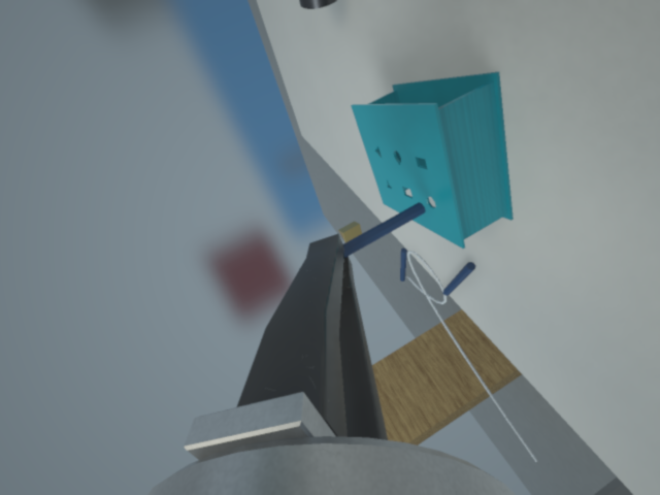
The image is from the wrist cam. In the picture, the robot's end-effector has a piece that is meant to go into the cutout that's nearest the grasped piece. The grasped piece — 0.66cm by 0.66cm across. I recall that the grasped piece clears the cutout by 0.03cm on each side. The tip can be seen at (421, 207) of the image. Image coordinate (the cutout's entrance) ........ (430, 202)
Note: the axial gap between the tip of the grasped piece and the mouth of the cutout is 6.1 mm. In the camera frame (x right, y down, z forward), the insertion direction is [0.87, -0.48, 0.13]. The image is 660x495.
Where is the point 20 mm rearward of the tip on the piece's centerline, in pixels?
(392, 224)
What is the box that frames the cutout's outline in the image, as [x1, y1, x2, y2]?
[426, 196, 435, 208]
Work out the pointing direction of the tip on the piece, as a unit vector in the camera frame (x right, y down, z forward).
[0.87, -0.48, 0.13]
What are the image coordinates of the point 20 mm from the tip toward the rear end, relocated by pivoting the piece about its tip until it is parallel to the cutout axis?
(392, 224)
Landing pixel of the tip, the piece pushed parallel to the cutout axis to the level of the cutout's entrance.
(430, 202)
